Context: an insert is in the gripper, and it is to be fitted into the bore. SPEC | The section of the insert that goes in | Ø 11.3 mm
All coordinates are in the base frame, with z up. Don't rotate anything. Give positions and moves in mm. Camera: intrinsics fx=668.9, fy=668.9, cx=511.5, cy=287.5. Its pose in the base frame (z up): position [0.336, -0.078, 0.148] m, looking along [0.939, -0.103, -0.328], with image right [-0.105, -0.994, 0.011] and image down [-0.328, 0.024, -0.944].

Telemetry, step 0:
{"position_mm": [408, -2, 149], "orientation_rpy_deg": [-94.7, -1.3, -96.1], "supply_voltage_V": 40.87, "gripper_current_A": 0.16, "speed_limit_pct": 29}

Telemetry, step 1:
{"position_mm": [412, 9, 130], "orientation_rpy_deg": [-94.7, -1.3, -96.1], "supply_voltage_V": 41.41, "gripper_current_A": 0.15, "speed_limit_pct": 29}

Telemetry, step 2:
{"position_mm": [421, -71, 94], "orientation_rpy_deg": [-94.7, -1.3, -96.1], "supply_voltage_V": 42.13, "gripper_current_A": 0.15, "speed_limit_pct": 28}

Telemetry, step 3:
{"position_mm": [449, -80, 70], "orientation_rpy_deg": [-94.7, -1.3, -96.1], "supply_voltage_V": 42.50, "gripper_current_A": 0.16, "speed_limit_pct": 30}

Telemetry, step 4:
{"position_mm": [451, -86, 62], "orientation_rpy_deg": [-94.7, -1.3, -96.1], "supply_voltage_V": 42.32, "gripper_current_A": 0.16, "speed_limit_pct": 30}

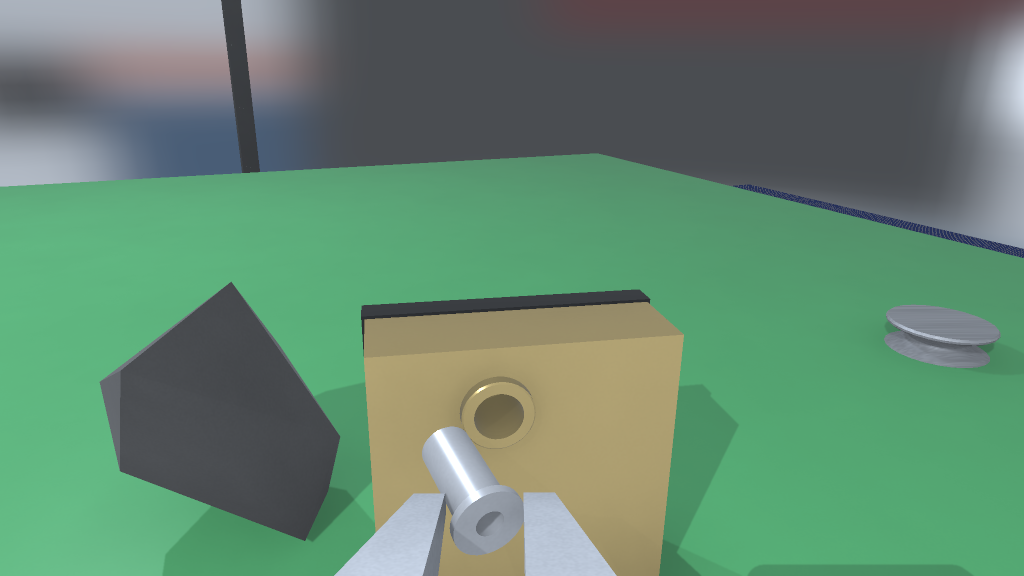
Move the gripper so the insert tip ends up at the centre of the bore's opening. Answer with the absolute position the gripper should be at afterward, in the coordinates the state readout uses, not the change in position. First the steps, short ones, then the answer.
Now at [451, -86, 62]
Move by [11, -13, 1]
x: 451 + 11 = 462
y: -86 - 13 = -99
z: 62 + 1 = 63
Answer: [462, -99, 63]
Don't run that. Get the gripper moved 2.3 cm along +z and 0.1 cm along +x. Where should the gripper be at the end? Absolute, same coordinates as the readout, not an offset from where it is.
[452, -86, 85]
